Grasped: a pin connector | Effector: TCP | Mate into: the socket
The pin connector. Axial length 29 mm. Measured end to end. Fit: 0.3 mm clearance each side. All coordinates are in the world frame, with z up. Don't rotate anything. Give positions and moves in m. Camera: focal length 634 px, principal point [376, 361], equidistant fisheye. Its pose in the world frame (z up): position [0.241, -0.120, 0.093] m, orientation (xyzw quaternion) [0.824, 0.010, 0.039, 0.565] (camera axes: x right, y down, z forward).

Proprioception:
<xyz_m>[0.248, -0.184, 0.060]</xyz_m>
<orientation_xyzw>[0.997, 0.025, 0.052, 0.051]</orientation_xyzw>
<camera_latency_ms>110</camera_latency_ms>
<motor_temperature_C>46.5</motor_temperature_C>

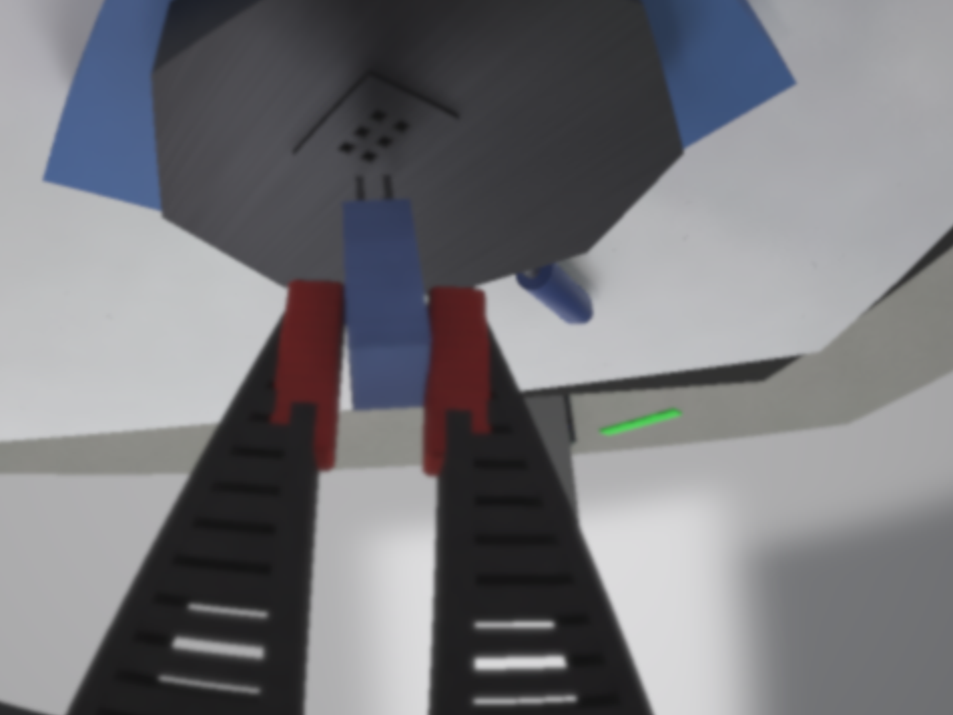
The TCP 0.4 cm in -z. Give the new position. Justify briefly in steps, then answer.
Now at [0.248, -0.184, 0.060]
Move by [0.000, 0.000, -0.004]
x: 0.248 + 0.000 = 0.248
y: -0.184 + 0.000 = -0.184
z: 0.060 - 0.004 = 0.056
So: [0.248, -0.184, 0.056]
